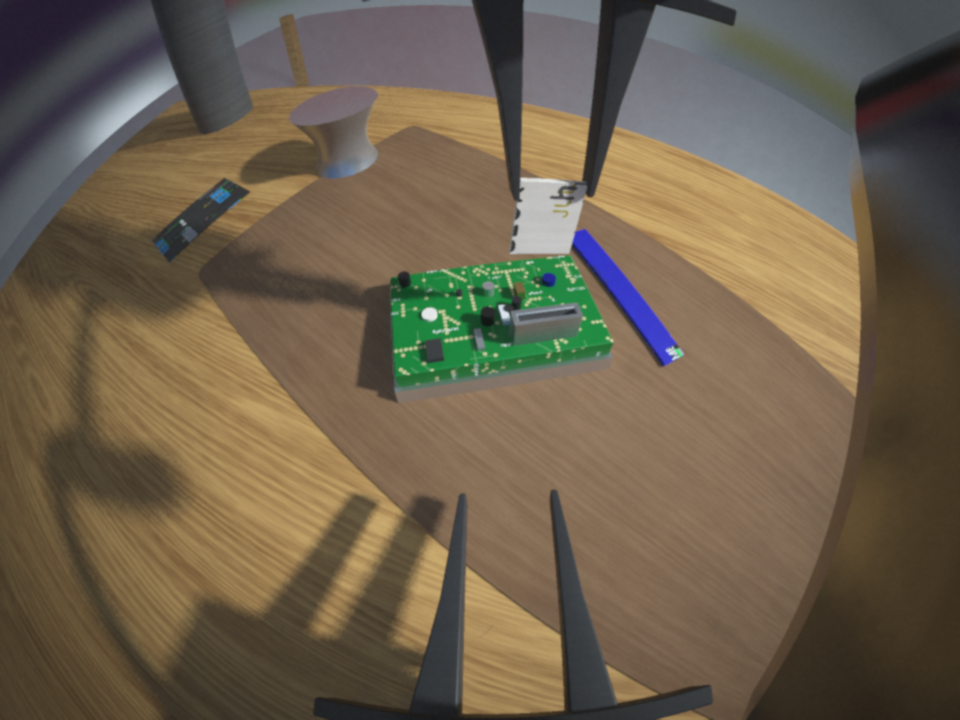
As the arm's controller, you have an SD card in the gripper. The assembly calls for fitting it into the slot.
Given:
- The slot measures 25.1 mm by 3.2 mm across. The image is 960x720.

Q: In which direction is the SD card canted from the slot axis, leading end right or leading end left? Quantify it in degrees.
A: left, 4°

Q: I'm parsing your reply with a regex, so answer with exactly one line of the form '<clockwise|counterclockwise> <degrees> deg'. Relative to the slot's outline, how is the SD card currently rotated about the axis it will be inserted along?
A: clockwise 3 deg

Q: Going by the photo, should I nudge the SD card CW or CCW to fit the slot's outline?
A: Nudge it 3° CCW.

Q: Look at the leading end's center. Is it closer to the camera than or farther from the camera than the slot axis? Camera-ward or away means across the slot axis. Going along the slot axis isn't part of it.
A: farther

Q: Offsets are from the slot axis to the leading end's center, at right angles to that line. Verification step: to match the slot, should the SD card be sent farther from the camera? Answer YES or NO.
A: NO

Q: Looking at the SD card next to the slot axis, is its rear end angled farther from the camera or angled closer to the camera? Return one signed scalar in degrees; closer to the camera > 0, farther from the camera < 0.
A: -2

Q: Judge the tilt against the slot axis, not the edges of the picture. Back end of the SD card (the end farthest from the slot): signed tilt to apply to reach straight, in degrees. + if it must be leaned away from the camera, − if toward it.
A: -2°
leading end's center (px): (539, 252)
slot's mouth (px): (547, 313)
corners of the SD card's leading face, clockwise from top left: (508, 250), (567, 250), (568, 253), (509, 254)
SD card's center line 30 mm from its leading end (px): (553, 185)
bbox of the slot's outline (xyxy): [517, 307, 576, 320]
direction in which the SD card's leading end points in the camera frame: [-0.06, 0.58, 0.81]

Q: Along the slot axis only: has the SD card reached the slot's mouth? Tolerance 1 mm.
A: no
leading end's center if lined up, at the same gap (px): (555, 270)
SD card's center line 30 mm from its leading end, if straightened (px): (547, 185)
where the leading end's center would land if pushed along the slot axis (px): (533, 294)
